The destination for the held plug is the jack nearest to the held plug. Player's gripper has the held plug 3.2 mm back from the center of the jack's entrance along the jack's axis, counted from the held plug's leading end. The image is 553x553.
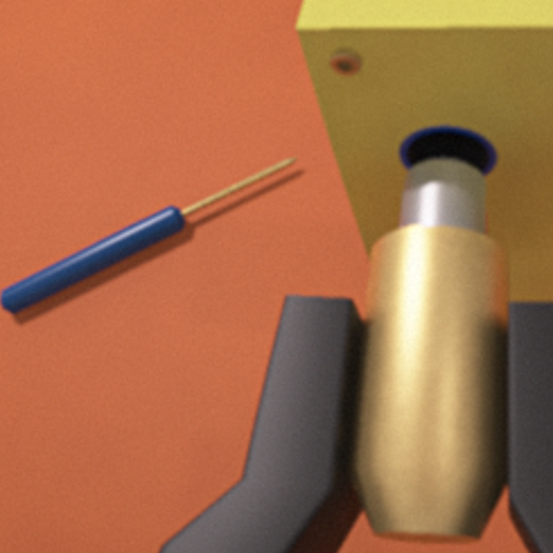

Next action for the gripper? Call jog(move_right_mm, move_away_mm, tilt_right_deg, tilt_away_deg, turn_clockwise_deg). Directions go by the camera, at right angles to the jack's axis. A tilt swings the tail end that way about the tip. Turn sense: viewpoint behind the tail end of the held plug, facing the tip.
jog(0.1, 0.1, 0, 0, 0)
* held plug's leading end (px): [446, 173]
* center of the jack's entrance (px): [448, 156]
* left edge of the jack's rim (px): [406, 153]
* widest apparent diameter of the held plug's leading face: 56 px
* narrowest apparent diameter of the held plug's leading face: 32 px
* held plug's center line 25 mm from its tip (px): [436, 337]
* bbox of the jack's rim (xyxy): [406, 130, 489, 180]
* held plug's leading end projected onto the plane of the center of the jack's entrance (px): [447, 156]
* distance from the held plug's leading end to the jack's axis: 0 mm
